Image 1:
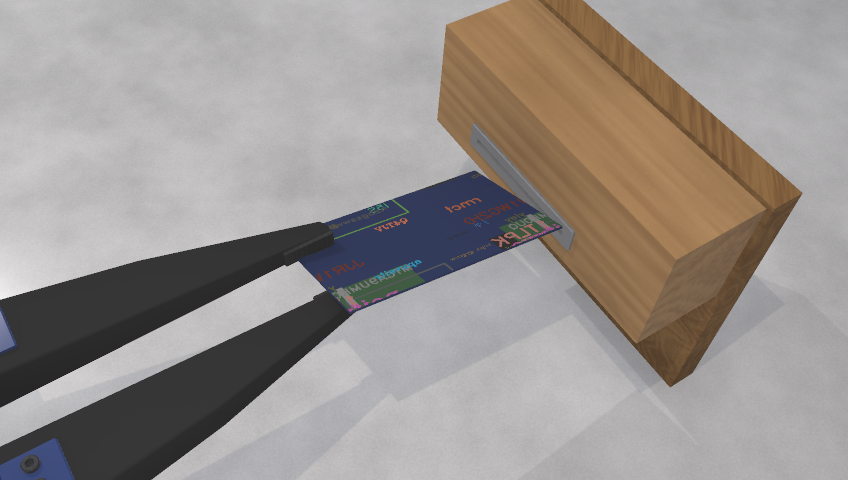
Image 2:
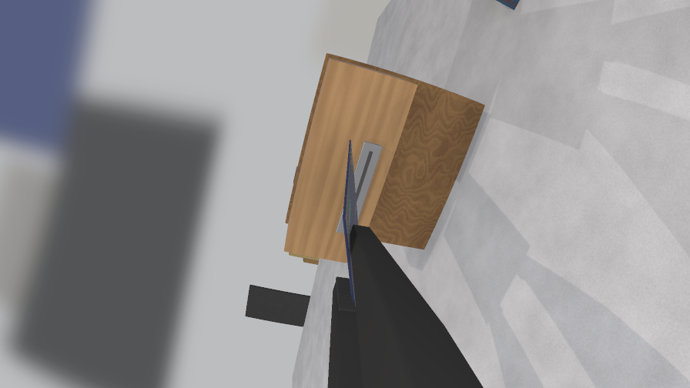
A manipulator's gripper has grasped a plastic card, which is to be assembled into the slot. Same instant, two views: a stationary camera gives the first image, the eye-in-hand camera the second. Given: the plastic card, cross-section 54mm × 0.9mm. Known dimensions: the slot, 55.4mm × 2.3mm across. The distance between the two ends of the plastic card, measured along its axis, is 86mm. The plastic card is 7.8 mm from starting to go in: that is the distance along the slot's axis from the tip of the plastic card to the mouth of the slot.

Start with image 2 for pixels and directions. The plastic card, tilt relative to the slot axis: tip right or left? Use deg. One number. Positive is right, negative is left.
6.0
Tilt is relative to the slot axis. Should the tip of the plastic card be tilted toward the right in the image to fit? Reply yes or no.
no
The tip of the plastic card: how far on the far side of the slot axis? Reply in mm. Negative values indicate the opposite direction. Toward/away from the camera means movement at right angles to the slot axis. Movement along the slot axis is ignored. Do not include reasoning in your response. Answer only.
-10.0
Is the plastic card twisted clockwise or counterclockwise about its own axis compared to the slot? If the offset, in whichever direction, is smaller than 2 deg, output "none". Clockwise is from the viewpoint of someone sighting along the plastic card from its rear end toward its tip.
Counterclockwise
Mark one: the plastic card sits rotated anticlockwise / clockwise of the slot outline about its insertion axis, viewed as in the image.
anticlockwise
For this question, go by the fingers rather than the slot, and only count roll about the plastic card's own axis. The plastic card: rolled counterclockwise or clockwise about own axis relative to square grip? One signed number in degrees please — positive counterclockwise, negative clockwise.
19.0
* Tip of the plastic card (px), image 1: (516, 197)
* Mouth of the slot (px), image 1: (518, 185)
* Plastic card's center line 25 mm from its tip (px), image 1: (461, 217)
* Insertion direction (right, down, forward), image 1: [0.84, -0.41, 0.37]
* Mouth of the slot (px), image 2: (358, 191)
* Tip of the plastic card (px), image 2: (354, 183)
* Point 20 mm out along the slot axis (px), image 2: (361, 206)
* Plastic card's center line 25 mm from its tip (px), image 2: (353, 203)
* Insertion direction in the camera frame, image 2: [-0.07, -0.44, 0.90]
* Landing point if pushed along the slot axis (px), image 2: (352, 178)
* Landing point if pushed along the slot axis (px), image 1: (533, 189)
